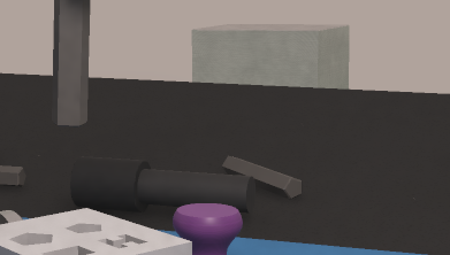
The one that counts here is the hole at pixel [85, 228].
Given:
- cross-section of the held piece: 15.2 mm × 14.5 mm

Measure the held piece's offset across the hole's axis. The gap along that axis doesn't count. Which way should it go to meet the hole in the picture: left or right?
Right
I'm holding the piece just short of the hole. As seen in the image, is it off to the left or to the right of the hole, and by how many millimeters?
To the left, 5.5 mm
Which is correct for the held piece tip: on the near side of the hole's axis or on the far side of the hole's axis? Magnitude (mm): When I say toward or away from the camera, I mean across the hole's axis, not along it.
far side, 8.2 mm
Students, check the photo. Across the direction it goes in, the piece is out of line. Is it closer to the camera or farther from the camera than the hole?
Farther
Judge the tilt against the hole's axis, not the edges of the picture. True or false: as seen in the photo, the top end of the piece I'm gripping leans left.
False
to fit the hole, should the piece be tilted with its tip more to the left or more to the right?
right
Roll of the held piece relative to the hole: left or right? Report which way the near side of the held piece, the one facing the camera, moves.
left
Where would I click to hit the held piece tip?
(69, 124)
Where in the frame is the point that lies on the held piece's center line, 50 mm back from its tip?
(71, 7)
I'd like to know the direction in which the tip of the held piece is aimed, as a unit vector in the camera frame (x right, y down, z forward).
[-0.01, 0.98, 0.20]
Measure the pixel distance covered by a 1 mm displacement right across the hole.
2.4
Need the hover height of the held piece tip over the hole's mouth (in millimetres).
43.8 mm
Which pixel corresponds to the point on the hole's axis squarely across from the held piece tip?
(82, 126)
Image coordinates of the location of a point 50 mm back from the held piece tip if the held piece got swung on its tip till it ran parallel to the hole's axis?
(65, 7)
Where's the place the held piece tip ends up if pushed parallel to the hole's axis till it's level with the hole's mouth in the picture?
(72, 223)
